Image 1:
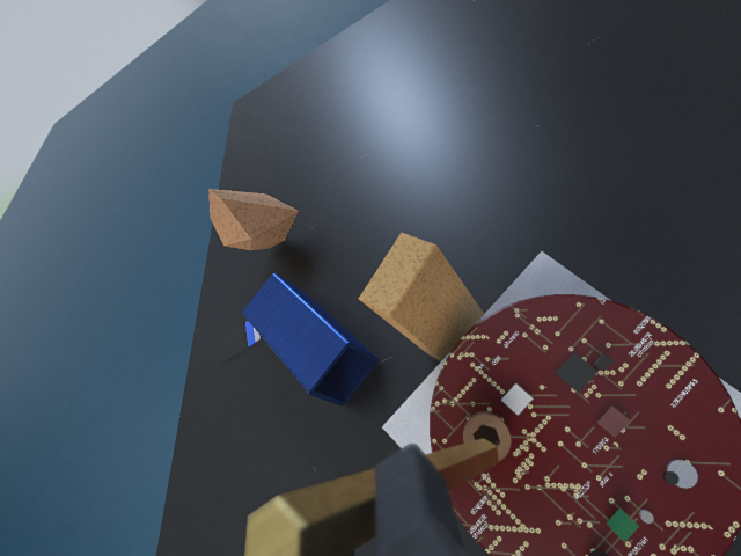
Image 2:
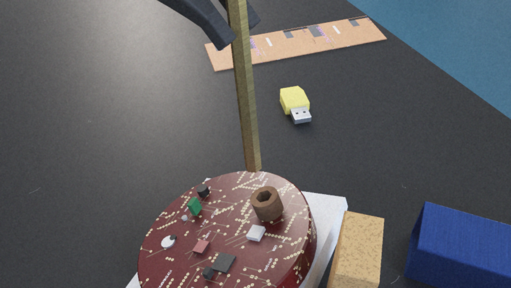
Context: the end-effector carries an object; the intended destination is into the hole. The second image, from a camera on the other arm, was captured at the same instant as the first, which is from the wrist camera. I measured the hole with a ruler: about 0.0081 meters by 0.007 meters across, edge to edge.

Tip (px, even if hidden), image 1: (485, 453)
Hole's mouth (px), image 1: (486, 438)
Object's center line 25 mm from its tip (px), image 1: (458, 465)
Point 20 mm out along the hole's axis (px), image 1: (488, 449)
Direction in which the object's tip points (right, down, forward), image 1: [0.47, 0.28, 0.84]
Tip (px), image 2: (253, 168)
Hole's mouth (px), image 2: (263, 196)
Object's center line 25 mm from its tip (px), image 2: (248, 123)
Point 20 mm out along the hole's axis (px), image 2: (250, 165)
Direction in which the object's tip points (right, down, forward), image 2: [0.08, 0.79, 0.61]
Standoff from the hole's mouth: 16.6 mm
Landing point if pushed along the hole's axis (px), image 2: (264, 193)
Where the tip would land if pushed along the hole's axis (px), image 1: (484, 443)

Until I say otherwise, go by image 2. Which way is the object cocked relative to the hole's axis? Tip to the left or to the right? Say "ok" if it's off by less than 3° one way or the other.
Left

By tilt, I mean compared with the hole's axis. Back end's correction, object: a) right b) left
b

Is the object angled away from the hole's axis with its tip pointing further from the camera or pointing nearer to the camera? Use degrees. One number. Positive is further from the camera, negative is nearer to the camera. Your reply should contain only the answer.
+4

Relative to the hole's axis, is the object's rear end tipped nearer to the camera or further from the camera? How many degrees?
4° nearer

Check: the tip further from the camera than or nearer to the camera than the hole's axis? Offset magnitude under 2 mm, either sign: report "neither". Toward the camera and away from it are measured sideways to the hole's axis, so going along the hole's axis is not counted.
neither

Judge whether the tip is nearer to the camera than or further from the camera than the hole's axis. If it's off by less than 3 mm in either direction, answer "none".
none

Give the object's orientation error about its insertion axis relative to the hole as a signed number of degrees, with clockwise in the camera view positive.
14°

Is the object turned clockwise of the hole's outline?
Yes.
